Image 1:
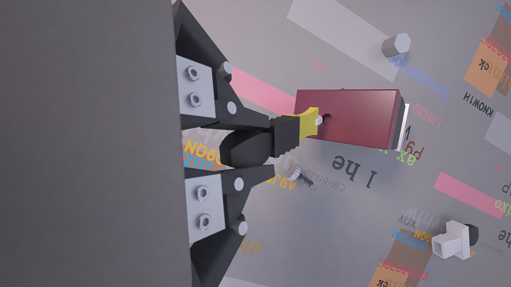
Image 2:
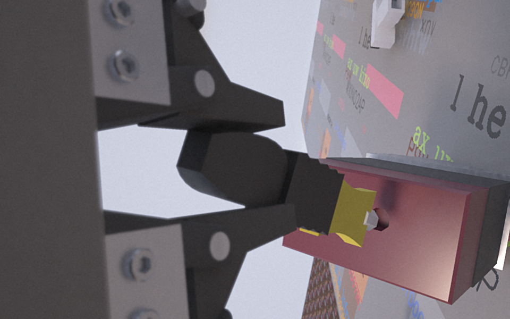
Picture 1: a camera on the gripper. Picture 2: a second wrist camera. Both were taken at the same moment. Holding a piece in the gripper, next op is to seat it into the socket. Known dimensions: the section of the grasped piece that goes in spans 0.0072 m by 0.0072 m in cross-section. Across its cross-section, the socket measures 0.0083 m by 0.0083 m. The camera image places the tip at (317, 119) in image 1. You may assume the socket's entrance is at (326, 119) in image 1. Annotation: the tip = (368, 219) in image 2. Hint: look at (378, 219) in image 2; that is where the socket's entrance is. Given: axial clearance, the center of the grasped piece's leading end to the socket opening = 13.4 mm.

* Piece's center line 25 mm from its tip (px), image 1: (301, 126)
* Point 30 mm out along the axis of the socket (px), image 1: (310, 114)
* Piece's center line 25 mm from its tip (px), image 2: (337, 207)
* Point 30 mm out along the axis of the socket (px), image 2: (340, 229)
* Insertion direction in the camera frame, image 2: [0.63, 0.00, 0.78]
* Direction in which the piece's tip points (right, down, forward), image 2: [0.57, 0.25, 0.78]
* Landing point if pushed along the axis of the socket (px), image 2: (383, 215)
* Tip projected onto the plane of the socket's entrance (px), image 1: (324, 121)

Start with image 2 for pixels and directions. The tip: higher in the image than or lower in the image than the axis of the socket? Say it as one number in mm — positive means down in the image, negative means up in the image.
-0.8

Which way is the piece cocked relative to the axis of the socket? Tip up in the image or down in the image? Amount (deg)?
13° down

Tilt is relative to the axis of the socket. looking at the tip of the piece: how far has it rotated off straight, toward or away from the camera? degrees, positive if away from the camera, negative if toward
+7°

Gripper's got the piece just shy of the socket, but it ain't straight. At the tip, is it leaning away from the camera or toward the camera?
Away

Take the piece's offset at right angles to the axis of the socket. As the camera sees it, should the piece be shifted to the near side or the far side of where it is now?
the far side

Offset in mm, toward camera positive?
2.2 mm

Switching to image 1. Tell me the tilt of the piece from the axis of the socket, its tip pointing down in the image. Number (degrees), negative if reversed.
-15

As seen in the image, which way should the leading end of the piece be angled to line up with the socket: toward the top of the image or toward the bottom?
bottom
